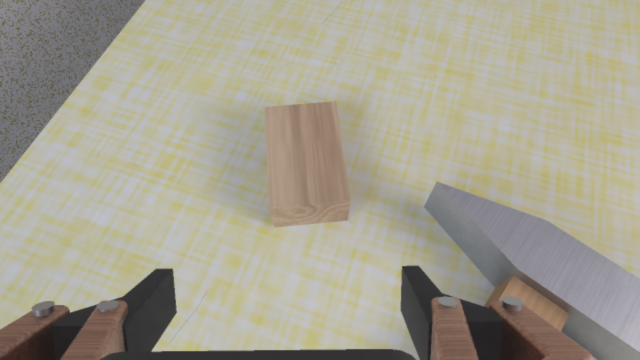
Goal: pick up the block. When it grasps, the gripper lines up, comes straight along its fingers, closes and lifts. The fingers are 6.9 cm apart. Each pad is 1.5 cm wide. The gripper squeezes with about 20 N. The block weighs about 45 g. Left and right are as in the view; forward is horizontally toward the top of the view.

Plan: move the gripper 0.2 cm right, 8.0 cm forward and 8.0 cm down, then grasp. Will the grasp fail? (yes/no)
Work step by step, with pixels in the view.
Open fingertips: [246, 182] and [367, 181]
Their height above the table: 1.3 cm
Way in: clear.
The fingers overlap it by 2.5 cm from their tips.
Width at the pads: 4.3 cm
Once gripped, the pads press on it head-on.
Weight: about 45 g
Center of mass: [305, 163]
The pads can hold that.
Answer: no

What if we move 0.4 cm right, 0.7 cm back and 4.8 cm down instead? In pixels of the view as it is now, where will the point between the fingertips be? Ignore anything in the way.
[306, 337]
